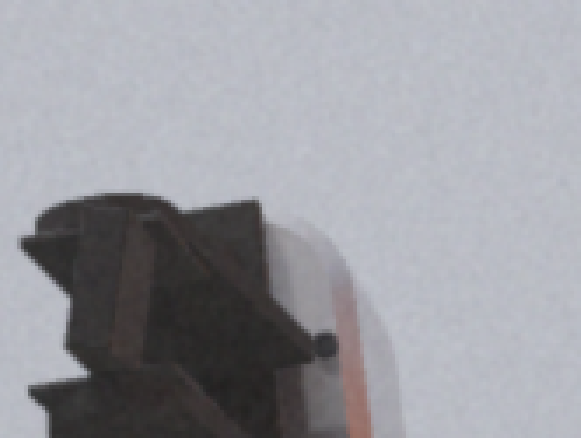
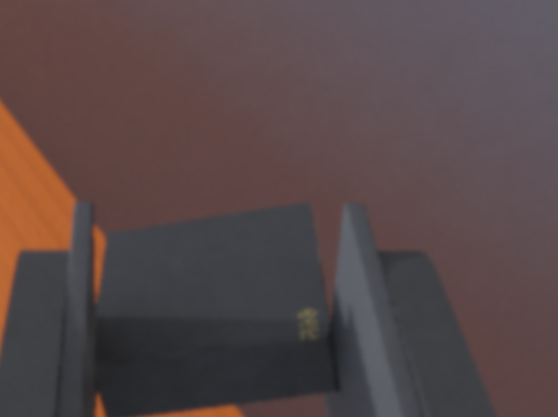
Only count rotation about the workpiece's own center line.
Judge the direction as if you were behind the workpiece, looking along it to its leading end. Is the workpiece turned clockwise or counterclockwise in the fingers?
Counterclockwise
